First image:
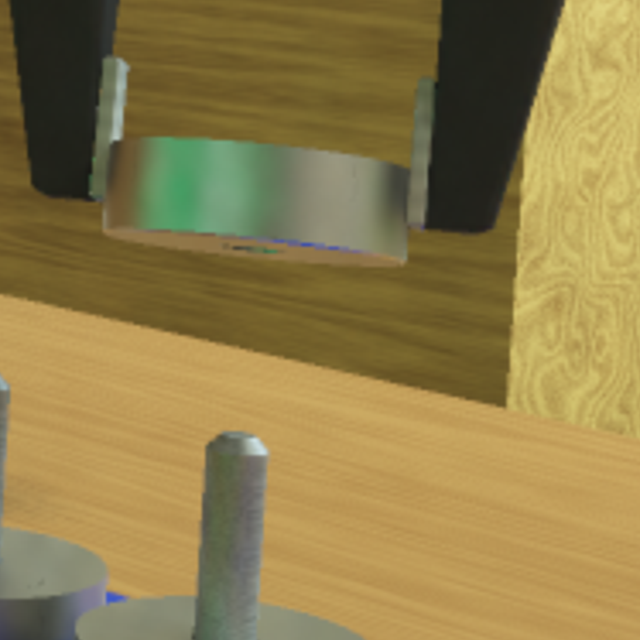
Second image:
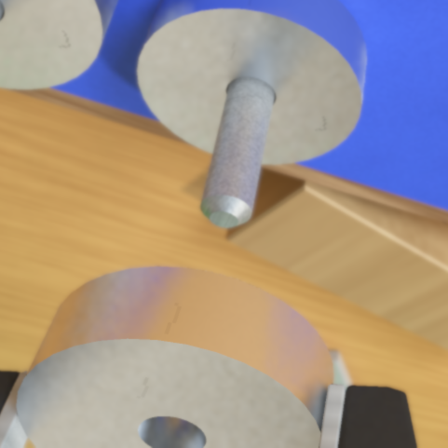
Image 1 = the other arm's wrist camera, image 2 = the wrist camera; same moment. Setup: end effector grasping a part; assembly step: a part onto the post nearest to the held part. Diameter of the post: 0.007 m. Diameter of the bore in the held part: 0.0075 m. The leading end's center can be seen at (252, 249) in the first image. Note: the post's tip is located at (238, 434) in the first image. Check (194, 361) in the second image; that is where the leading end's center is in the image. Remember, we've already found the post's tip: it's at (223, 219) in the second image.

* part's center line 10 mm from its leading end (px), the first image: (260, 159)
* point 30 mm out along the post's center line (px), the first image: (255, 167)
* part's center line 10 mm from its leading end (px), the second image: (172, 434)
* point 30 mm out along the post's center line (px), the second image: (176, 435)
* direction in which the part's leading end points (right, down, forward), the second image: [0.04, -0.65, 0.76]
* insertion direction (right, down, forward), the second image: [0.03, -0.78, 0.62]
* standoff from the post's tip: 20.8 mm
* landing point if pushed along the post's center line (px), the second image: (225, 219)
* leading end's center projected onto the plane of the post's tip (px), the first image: (240, 435)

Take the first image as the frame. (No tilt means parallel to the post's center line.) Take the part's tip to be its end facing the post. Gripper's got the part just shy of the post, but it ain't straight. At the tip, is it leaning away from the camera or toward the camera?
Toward

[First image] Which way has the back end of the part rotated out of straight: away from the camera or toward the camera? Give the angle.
Away from the camera, 11°

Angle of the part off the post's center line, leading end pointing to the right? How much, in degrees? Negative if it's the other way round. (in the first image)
-1

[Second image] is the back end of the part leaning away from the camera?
no

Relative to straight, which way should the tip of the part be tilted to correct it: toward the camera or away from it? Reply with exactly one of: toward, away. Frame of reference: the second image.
toward
